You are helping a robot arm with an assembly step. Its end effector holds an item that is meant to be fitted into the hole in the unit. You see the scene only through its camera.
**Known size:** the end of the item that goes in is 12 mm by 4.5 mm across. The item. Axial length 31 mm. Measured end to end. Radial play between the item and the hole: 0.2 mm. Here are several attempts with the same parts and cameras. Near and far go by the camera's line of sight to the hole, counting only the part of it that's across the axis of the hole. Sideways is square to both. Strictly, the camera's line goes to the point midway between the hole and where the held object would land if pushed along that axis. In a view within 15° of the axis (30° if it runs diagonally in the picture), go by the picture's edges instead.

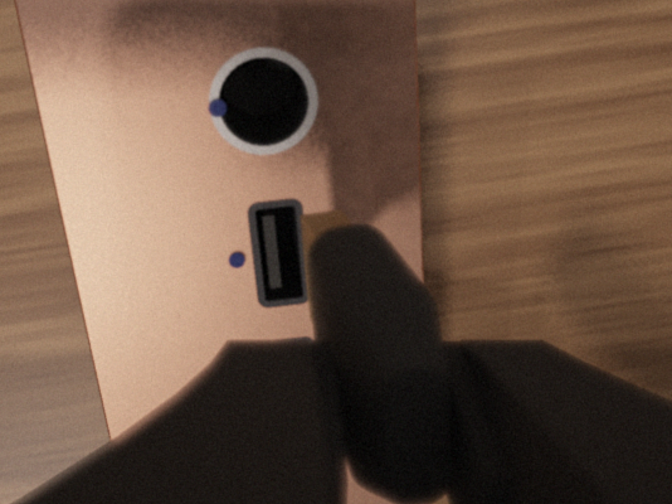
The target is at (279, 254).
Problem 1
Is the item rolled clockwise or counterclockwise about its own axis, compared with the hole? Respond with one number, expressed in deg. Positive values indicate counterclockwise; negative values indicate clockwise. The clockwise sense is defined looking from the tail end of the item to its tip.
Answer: -0.2
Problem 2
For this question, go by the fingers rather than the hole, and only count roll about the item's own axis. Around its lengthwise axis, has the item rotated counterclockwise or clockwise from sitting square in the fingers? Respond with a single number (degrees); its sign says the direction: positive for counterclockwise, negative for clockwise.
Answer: +5.6
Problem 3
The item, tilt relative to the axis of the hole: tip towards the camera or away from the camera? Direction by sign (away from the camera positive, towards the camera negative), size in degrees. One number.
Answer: +2.1
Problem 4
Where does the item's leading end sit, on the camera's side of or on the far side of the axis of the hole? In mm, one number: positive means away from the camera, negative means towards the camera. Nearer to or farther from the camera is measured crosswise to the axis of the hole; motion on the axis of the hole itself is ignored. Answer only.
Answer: -3
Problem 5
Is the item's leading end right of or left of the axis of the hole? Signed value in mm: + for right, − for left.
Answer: +5
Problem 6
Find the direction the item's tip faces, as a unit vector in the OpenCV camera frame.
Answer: [-0.14, -0.31, 0.94]

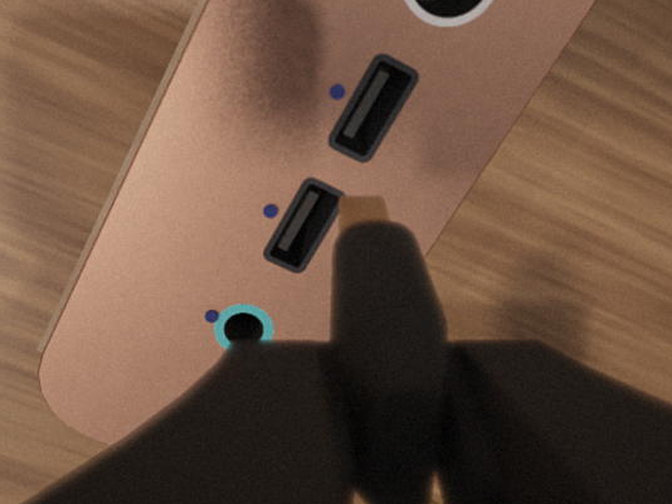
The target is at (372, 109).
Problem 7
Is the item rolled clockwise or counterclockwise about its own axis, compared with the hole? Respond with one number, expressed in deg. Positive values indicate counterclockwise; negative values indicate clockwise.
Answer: +27.4
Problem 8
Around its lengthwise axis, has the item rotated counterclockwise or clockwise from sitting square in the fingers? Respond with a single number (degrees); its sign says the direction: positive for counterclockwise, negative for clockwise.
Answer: 0.0
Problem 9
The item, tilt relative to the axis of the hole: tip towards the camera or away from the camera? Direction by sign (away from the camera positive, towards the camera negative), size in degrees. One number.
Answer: 0.0
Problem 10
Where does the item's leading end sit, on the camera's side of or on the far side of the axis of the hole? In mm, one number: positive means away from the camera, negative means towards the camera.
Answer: +7
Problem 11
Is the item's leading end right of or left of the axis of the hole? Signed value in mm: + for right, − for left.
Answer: -6
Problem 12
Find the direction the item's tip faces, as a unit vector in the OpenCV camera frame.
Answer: [0.00, -0.40, 0.92]

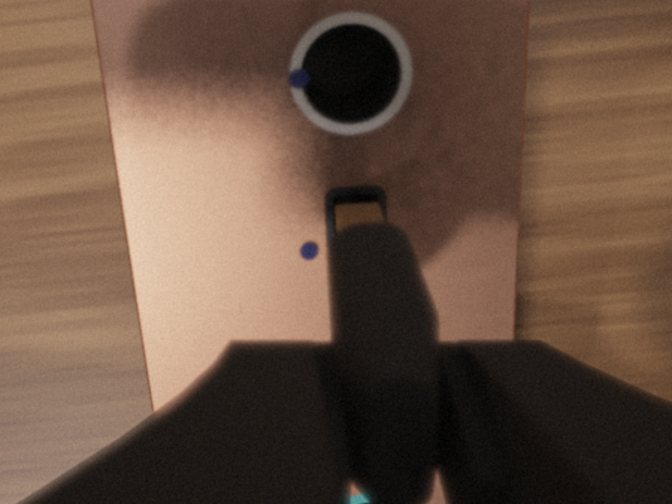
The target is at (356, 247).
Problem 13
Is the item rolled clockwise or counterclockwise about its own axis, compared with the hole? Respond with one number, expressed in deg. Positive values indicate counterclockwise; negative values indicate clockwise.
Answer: 0.0
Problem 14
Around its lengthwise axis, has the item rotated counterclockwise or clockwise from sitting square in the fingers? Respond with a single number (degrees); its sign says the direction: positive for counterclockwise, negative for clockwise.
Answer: +3.9
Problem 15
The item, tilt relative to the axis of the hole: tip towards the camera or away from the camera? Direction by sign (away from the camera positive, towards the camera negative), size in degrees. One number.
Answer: 0.0
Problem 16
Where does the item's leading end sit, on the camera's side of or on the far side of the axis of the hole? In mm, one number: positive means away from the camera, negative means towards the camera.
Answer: 0
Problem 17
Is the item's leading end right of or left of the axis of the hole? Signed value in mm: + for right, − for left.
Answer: 0
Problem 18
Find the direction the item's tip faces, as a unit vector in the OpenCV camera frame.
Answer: [0.01, -0.36, 0.93]

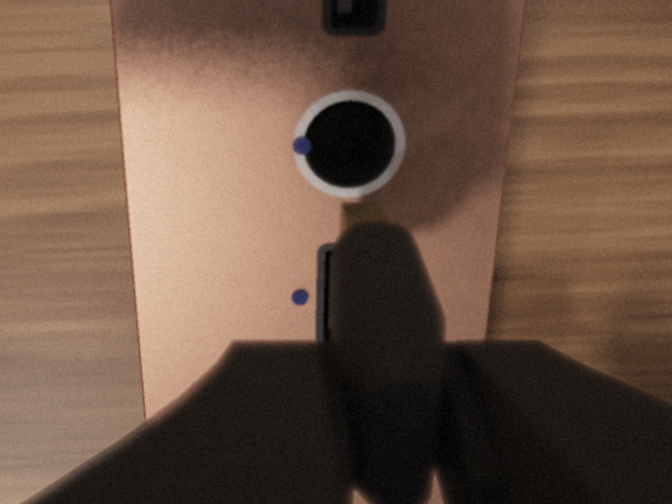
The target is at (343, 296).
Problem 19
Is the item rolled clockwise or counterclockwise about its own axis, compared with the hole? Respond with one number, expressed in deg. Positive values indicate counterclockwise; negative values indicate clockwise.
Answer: +0.5
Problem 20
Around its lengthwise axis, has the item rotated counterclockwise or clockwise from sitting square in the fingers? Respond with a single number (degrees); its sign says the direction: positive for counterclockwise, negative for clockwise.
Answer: +0.5
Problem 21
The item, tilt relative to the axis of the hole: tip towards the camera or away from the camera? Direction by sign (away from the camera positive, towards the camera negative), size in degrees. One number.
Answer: +1.2
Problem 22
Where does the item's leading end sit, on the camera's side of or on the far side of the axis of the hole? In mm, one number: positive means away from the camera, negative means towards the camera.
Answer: -9
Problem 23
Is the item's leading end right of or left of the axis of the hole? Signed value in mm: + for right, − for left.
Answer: +3
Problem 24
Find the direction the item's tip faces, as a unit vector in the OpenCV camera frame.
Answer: [0.01, -0.37, 0.93]

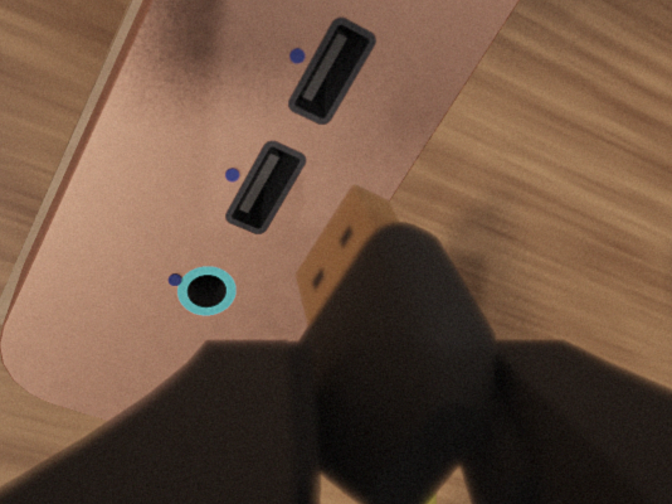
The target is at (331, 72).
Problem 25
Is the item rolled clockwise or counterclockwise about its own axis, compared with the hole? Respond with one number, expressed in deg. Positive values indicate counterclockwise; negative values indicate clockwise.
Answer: -1.0
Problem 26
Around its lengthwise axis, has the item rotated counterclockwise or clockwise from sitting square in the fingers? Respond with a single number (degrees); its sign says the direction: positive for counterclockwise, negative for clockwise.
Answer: -29.3
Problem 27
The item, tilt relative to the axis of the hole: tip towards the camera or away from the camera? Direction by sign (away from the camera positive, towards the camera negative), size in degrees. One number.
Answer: 0.0
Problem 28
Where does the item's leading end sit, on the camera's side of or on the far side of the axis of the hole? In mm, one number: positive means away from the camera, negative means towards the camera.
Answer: +6
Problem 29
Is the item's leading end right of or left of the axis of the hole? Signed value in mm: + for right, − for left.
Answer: -7
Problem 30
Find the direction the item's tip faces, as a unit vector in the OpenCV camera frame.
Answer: [-0.11, -0.46, 0.88]

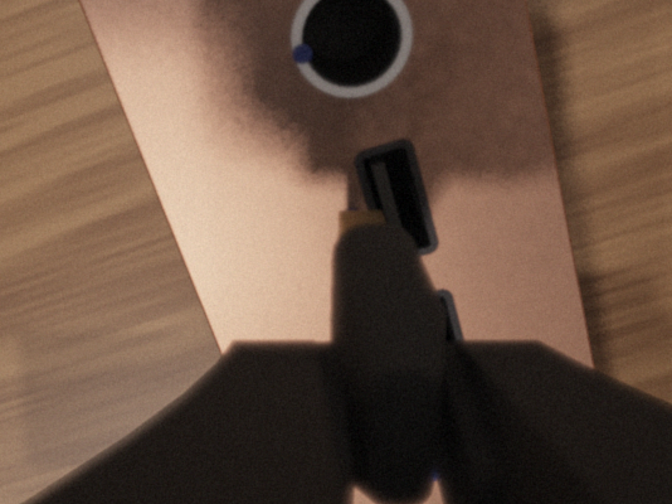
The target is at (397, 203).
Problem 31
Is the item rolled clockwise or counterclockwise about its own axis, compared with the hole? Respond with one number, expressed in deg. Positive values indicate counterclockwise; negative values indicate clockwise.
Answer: -17.4
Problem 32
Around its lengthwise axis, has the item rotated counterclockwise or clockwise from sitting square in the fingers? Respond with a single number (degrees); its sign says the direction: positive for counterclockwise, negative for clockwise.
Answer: 0.0
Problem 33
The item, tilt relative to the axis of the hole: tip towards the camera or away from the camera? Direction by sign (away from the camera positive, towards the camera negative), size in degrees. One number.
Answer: +3.5
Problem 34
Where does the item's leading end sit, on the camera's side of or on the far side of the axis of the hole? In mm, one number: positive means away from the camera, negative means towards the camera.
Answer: +3
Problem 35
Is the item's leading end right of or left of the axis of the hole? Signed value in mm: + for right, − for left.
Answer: -6
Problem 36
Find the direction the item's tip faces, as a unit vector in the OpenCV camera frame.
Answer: [0.00, -0.32, 0.95]

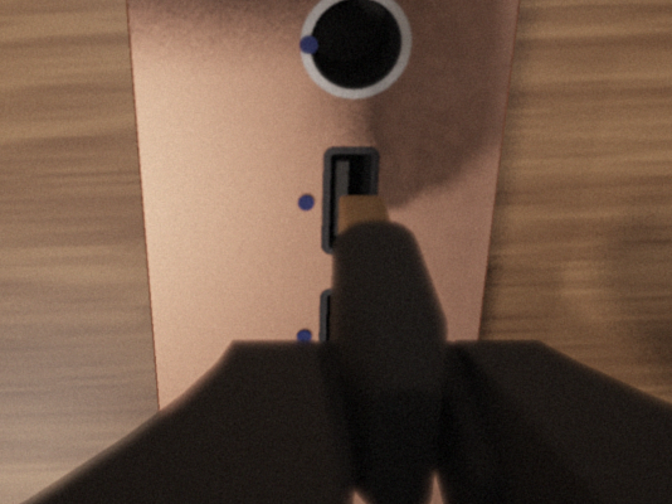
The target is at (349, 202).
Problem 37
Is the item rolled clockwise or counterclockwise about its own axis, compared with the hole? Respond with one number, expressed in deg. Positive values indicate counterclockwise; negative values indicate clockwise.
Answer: 0.0
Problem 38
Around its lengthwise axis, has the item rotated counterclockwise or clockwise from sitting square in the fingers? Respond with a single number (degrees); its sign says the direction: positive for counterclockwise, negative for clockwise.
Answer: 0.0
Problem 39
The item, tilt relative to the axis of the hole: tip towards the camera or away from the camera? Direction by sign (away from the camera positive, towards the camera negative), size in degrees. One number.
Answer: 0.0
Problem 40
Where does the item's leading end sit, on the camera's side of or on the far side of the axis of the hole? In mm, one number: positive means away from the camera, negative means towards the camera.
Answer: 0
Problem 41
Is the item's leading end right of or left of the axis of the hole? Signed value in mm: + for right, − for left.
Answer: 0
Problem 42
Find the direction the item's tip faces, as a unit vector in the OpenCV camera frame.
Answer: [0.00, -0.40, 0.92]

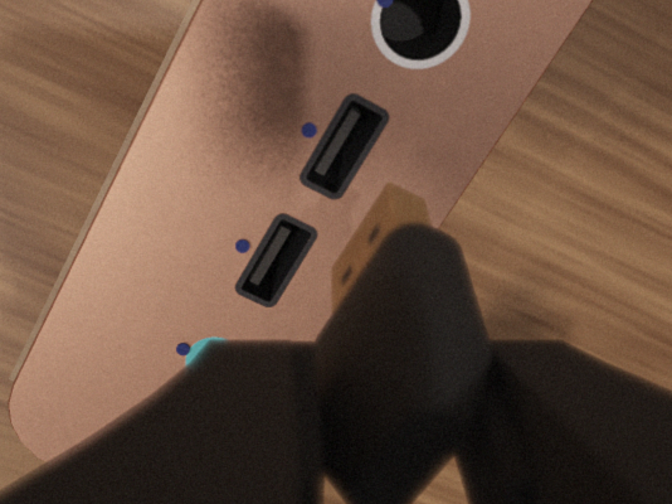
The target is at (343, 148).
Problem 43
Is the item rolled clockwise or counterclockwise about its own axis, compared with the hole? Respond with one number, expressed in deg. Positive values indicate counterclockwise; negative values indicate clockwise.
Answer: +1.5
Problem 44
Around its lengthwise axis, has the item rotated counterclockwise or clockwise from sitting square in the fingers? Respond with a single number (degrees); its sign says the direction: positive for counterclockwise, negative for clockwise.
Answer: -26.9
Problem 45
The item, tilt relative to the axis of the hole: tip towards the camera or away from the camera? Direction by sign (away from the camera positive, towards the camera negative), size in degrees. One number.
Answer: -4.6
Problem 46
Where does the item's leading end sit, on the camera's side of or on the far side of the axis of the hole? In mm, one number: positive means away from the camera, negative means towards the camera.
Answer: +2
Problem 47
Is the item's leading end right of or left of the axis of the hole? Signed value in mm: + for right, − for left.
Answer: +1
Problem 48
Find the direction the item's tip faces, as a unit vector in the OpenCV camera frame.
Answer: [0.05, -0.48, 0.88]
